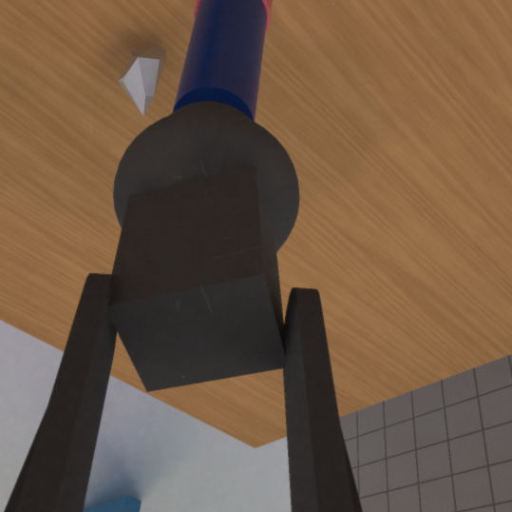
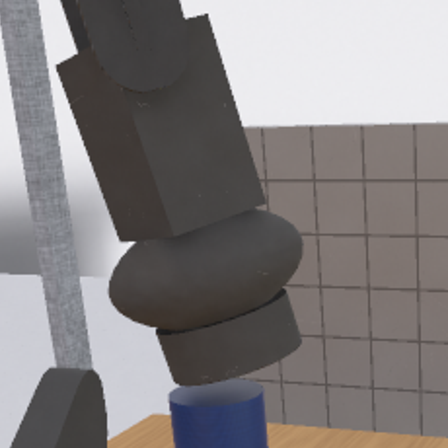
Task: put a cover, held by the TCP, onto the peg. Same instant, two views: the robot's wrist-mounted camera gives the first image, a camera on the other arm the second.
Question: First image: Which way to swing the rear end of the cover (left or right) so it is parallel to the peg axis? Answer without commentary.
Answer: Left
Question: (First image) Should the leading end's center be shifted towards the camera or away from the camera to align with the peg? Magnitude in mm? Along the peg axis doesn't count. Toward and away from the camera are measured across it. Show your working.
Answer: The first image: leading end at [208, 158], peg at [212, 124]
The second image: leading end at [238, 360], peg at [216, 392]
Let g be the gap along the axis, d the offset away from the first image's camera, and s the offset to the right in the first image
s ≈ 0.6 mm
In the first image it looks 10.1 mm out along the axis: 0.6 g + 0.8 d = 10.1
In the second image it looks 7.8 mm out along the axis: 0.96 g + 0.02 d + 0.29 s = 7.8
Solving: g = 7.8 mm, d = 6.8 mm
Final answer: Towards, 6.8 mm
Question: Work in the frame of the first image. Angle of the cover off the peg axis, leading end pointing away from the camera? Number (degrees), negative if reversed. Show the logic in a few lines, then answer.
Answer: If it were straight, the cover would be seen about 40° from end-on
It's seen about 27° from end-on
Its rear end leans 40 - 27 = 13° towards the camera, so its leading end points away from the camera
Final answer: 13
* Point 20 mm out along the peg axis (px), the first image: [204, 167]
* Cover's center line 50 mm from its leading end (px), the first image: [204, 252]
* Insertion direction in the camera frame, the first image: [0.11, -0.82, 0.57]
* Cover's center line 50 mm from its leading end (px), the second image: [174, 173]
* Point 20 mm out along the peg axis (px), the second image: [208, 318]
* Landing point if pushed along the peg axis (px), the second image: [240, 388]
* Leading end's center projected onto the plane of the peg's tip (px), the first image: [211, 142]
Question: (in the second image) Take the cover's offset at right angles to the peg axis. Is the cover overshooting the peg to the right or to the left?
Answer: right
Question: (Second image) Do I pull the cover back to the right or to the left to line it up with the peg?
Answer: left
